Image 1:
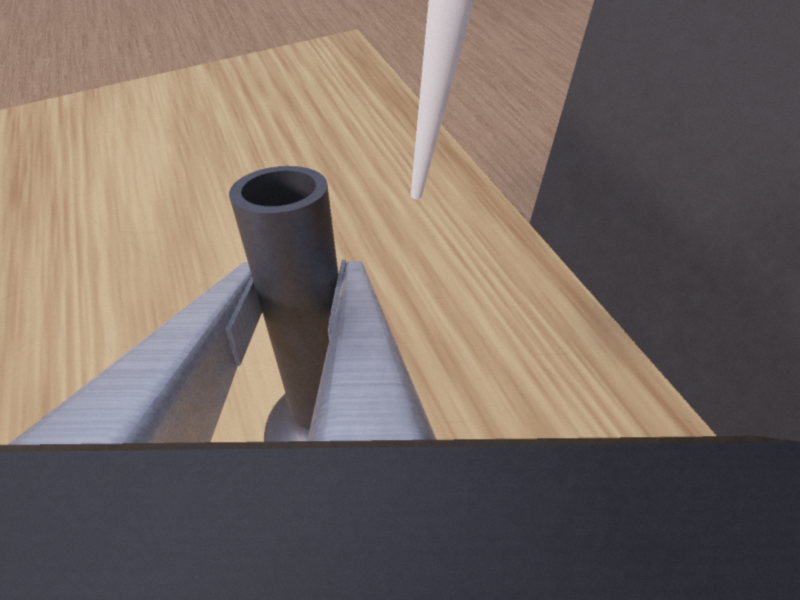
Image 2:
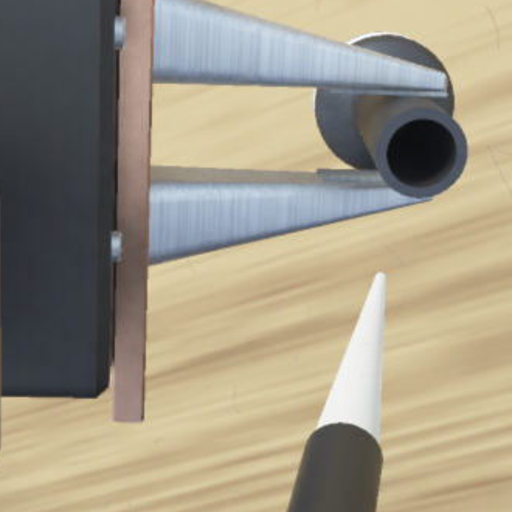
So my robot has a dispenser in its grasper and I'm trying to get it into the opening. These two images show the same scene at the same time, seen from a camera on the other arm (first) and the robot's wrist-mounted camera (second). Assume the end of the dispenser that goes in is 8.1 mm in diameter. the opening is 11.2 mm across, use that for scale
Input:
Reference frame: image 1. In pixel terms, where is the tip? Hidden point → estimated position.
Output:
(416, 195)
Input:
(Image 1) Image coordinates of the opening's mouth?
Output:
(278, 187)
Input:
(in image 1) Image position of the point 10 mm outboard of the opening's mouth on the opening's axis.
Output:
(265, 121)
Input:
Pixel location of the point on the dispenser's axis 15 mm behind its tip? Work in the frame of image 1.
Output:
(434, 93)
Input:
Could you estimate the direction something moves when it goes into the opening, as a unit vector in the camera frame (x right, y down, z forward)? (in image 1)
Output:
[0.00, 0.75, 0.66]
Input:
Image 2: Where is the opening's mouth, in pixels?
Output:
(421, 153)
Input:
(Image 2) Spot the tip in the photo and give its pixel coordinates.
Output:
(380, 277)
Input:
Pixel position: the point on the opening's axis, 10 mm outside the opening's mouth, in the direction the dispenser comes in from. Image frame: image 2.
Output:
(429, 164)
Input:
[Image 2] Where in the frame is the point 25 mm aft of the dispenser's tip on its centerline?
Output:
(366, 342)
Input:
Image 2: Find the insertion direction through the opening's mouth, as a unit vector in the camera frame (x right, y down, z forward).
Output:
[0.08, -0.28, 0.96]
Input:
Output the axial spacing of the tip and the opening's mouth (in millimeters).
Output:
1
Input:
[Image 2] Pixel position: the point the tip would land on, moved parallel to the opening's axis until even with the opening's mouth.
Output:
(380, 275)
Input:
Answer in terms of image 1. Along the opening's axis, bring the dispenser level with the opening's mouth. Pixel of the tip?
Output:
(416, 202)
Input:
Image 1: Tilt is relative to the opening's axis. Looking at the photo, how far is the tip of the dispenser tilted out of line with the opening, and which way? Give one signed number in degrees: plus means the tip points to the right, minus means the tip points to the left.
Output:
-5.7°
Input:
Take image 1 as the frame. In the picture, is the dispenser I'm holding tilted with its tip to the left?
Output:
Yes
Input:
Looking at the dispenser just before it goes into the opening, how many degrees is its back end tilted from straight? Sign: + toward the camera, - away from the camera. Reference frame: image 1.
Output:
+9.7°
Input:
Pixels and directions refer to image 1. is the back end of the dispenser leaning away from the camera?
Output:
no
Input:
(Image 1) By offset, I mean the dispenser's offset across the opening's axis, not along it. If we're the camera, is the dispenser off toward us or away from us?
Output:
toward us
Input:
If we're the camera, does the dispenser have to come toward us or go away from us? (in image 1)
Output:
away from us
